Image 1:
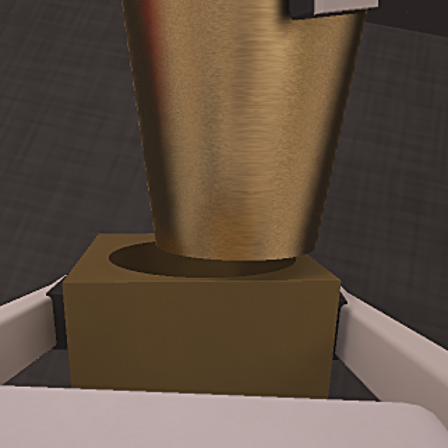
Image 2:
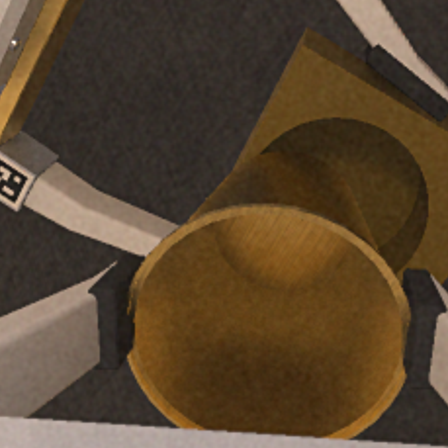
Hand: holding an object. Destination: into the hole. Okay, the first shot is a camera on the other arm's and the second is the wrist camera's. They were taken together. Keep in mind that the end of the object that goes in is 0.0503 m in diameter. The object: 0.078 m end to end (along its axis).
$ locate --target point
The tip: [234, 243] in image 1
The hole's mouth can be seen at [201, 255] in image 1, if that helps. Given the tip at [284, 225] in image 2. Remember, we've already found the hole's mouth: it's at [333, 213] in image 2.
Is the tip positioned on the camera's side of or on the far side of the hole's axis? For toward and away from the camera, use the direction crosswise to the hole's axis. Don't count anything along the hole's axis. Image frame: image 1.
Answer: camera's side
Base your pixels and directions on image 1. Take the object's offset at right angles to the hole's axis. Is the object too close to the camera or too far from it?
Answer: Too close
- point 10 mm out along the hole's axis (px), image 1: [202, 226]
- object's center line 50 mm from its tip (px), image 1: [241, 67]
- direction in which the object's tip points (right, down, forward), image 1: [0.00, 0.94, 0.35]
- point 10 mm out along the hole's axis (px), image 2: [332, 225]
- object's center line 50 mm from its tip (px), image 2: [273, 293]
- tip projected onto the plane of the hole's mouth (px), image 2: [285, 218]
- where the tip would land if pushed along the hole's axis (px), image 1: [234, 263]
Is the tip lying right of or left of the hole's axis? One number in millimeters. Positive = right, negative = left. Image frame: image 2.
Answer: -16.2
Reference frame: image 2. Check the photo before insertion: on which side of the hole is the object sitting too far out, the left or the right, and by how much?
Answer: The left, 16.2 mm
